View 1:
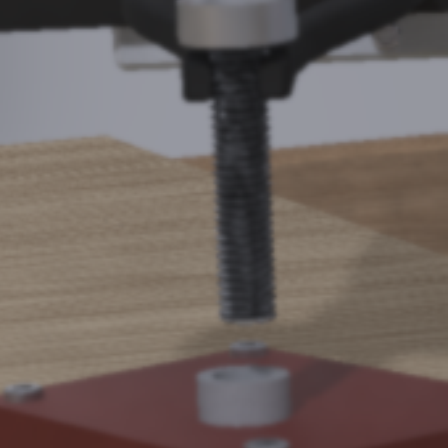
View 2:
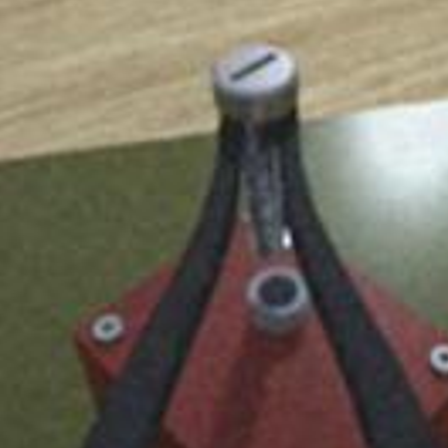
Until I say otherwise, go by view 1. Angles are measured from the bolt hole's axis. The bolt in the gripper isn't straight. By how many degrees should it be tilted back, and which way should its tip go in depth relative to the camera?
4°, tip toward the camera
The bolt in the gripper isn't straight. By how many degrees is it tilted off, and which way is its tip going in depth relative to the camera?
4°, tip away from the camera
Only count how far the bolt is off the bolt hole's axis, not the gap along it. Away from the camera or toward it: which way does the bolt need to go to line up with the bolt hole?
away
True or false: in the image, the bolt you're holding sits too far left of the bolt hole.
False
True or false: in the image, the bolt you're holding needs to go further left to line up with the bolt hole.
True
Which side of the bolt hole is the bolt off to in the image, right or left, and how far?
Right, 1.0 mm
